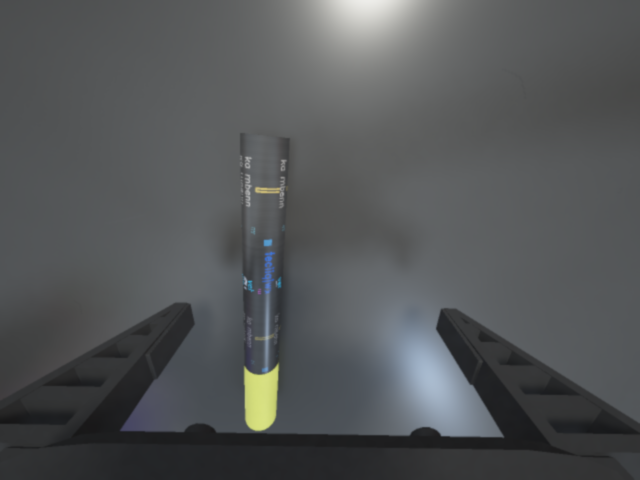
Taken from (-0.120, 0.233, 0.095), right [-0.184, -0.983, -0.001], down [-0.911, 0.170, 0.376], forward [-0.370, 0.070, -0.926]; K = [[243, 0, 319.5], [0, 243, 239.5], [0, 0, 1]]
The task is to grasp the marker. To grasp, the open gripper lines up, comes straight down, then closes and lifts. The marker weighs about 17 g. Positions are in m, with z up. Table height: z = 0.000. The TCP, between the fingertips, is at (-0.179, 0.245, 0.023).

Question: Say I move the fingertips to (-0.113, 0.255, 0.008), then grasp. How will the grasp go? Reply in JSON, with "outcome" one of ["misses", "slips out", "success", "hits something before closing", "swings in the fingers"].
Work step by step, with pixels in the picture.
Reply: Open fingertips: (110, 127) and (385, 134)
Their height above the table: 0.008 m
Way in: clear.
The fingers overlap it by 0.009 m from their tips.
Width at the pads: 0.015 m
Once gripped, the pads press on it head-on.
Weight: about 17 g
Center of mass: (262, 309), 0.069 m horizontally from the middle of where it's gripped
The pads can hold that.
Answer: {"outcome": "success"}

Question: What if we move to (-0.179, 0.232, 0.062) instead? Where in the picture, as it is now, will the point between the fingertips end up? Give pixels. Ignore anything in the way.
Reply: (372, 427)

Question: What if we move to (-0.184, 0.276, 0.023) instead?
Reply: (239, 338)
